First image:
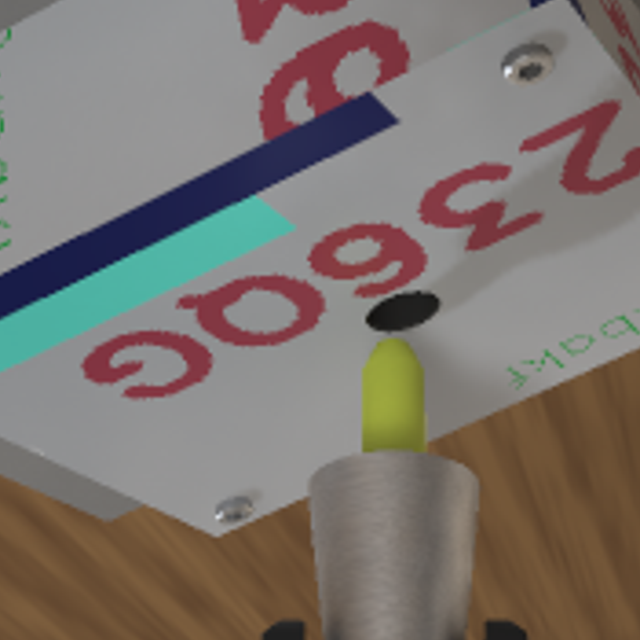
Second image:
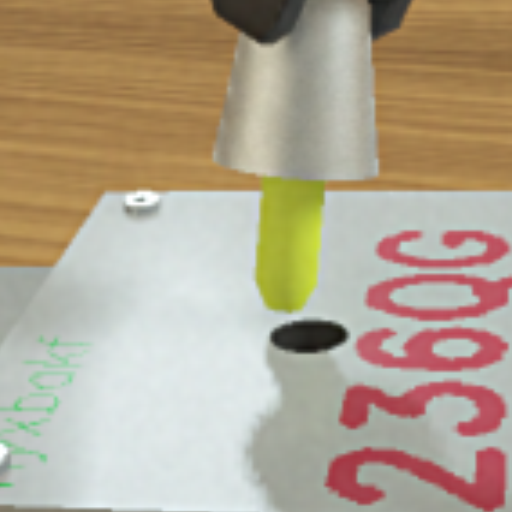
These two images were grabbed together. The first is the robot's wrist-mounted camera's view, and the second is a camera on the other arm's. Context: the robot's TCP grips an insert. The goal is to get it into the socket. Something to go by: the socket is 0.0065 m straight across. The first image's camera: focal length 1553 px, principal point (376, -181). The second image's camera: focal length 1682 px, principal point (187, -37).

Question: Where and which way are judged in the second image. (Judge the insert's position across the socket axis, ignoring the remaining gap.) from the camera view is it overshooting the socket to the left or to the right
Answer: to the left
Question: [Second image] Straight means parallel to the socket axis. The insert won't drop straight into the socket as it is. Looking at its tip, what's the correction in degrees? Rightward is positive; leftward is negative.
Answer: +8.1°
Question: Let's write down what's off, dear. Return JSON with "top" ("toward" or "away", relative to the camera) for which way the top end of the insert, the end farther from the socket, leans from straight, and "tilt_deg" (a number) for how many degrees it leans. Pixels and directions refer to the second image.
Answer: {"top": "away", "tilt_deg": 10.0}
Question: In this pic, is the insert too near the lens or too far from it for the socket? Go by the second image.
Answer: Too far
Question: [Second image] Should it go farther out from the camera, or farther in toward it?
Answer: Farther in toward the camera, 3.2 mm.
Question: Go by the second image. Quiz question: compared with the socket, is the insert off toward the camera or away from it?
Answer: Away from it
